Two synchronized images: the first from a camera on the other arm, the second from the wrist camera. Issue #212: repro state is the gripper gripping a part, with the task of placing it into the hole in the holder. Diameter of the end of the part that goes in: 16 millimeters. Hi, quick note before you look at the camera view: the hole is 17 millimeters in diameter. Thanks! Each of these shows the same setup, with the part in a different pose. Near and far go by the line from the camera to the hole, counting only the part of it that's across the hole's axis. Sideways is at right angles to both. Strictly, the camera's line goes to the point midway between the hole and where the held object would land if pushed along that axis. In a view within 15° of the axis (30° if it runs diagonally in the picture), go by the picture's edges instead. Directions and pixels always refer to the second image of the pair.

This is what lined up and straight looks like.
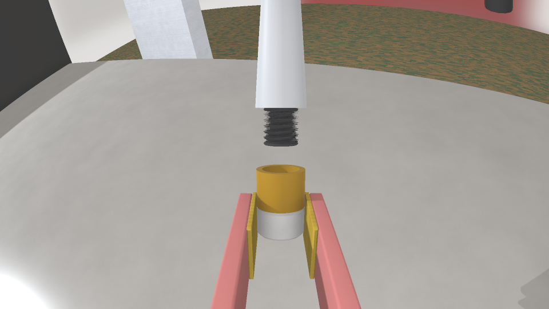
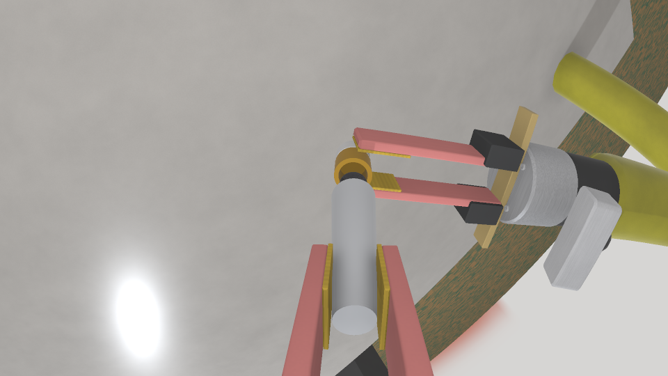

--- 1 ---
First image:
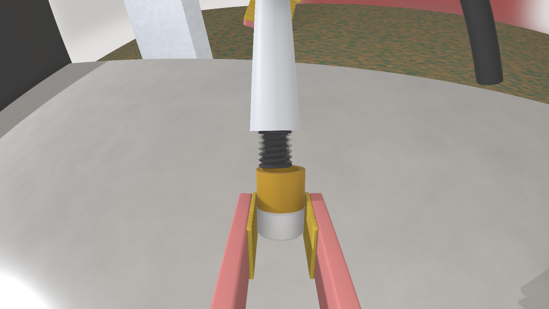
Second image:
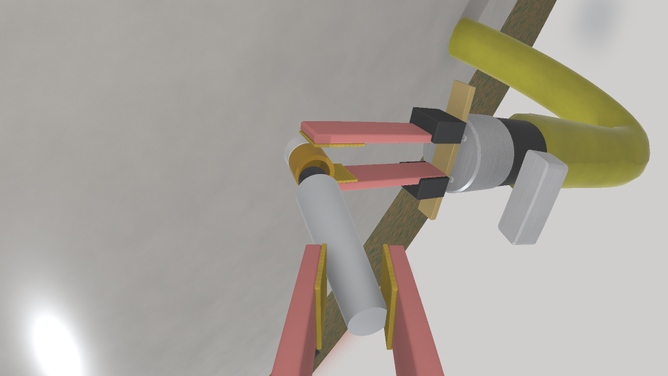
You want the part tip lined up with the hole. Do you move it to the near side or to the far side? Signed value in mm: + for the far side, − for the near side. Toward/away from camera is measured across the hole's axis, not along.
-1.0
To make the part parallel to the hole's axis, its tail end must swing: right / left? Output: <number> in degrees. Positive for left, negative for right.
-4.5

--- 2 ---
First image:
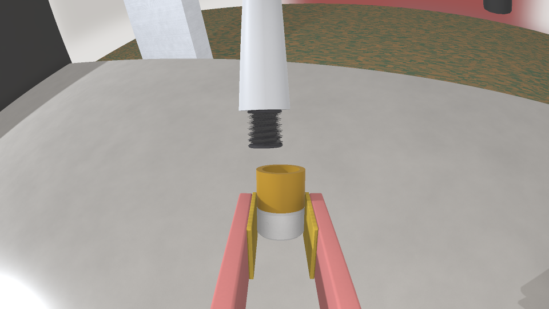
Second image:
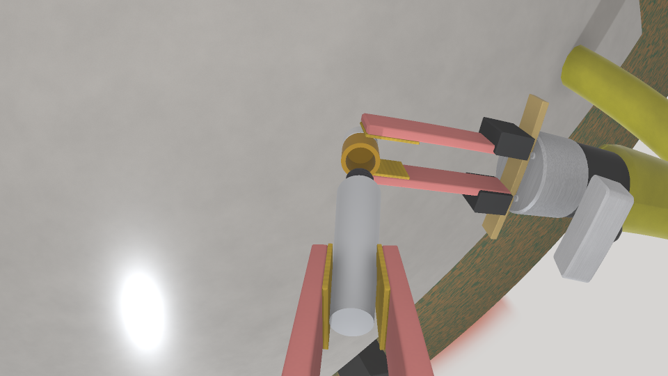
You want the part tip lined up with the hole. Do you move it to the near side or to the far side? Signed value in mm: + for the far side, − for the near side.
-6.8
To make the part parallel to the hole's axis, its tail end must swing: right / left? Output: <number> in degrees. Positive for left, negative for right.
-1.6

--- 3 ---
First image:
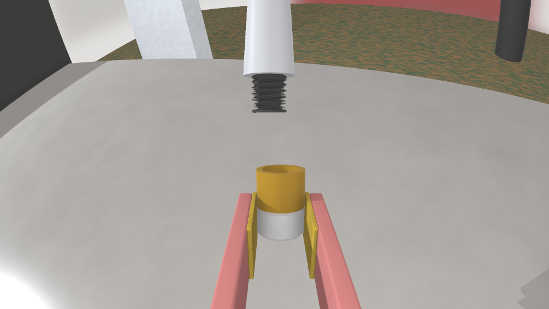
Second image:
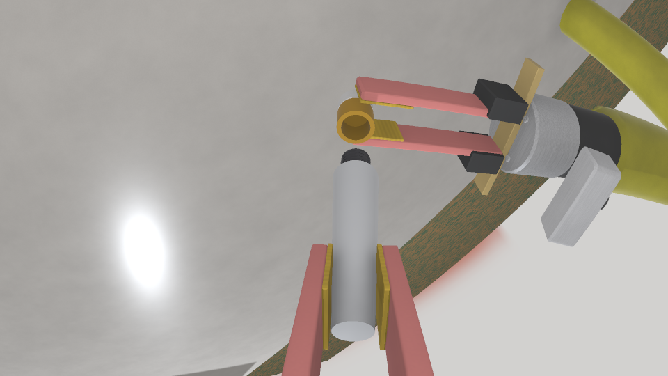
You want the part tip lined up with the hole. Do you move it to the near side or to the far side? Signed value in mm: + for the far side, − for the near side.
-5.2
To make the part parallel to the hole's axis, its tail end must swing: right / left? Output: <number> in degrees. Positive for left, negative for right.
-0.8
